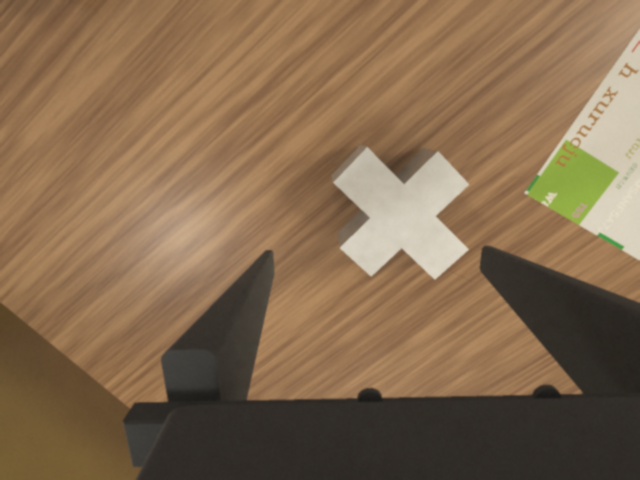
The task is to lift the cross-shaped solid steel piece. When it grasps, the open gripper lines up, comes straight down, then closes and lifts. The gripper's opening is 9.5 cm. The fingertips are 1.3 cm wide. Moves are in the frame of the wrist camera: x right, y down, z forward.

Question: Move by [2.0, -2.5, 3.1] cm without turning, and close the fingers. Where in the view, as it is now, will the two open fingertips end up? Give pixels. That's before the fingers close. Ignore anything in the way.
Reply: [317, 213] and [492, 209]

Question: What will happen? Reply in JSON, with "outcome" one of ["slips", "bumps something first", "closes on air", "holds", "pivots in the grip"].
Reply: {"outcome": "holds"}

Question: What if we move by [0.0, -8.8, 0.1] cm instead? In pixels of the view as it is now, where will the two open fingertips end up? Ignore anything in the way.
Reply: [274, 72] and [479, 68]

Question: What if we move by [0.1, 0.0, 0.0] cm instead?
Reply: [276, 262] and [483, 258]

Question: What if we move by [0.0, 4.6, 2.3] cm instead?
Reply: [279, 348] and [461, 344]

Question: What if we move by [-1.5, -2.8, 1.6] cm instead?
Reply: [248, 203] and [436, 200]
